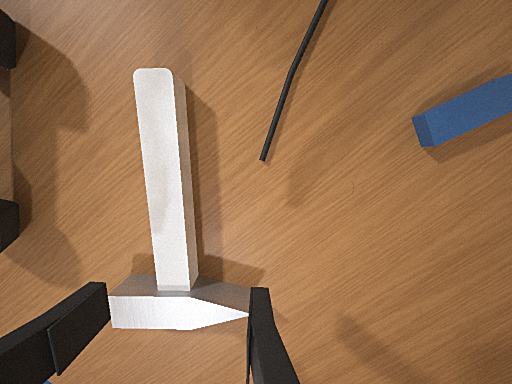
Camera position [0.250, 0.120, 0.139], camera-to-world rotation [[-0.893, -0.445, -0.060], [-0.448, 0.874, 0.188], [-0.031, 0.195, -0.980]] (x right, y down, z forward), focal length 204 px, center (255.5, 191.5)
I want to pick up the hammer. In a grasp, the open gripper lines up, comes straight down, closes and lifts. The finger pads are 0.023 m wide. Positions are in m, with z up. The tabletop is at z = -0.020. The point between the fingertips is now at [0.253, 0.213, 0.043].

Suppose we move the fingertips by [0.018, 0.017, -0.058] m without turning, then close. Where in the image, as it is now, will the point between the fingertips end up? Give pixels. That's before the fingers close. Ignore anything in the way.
[179, 259]

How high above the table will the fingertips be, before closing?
0.005 m

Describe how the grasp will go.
It's held firmly, and lifts cleanly.

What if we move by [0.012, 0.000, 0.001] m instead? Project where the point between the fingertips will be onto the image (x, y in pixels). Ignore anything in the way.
[158, 296]
